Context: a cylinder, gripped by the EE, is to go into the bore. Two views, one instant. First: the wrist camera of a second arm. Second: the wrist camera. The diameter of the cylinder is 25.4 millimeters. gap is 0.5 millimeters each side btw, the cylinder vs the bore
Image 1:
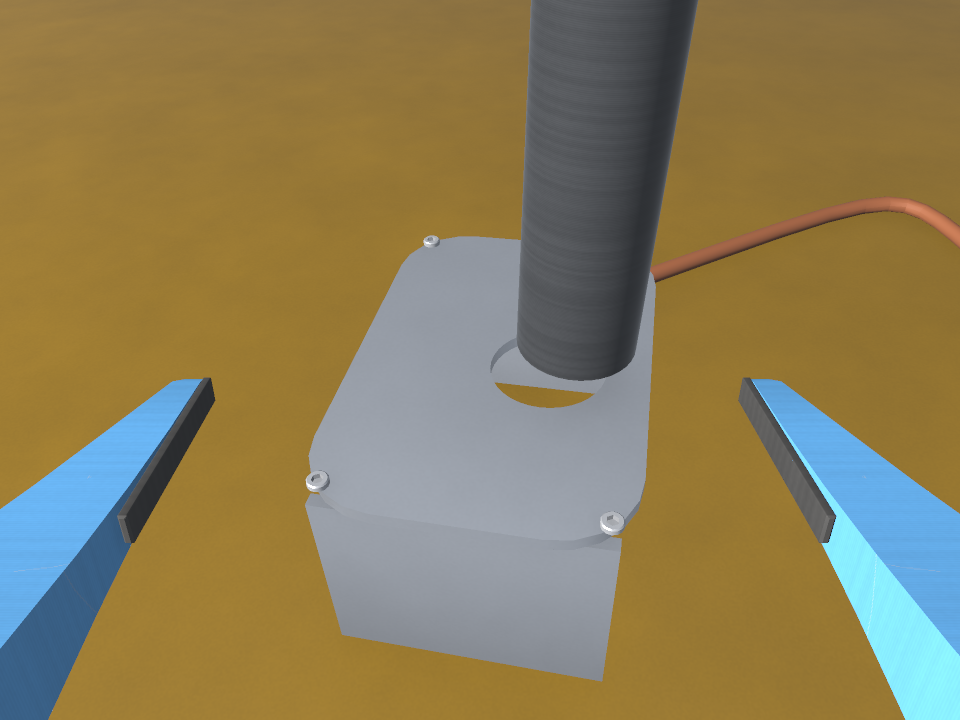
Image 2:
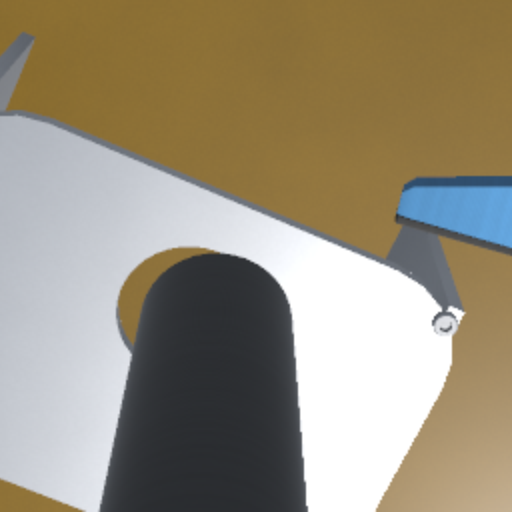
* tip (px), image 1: [576, 340]
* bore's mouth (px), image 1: [548, 367]
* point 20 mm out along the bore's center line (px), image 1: [550, 295]
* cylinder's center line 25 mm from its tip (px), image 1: [587, 240]
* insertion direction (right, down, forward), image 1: [0.04, 0.76, 0.65]
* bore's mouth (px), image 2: [190, 315]
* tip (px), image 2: [216, 324]
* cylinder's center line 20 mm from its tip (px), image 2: [212, 387]
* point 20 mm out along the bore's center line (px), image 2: [181, 377]
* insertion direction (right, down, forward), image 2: [0.00, -0.24, 0.97]
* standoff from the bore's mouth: 11.0 mm
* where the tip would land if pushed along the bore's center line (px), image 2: [219, 292]
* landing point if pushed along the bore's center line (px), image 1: [573, 379]
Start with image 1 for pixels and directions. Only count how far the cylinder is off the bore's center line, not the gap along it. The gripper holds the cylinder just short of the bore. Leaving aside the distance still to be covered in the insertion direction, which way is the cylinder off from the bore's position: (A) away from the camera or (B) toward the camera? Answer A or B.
B
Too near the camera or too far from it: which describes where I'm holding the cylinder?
Too near the camera.
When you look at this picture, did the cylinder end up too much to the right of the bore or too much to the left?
right
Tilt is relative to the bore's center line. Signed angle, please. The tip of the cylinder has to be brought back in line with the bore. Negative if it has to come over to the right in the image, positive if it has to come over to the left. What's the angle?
-2°
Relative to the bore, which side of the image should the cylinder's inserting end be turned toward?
Right
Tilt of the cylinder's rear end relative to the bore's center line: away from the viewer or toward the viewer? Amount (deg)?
0°
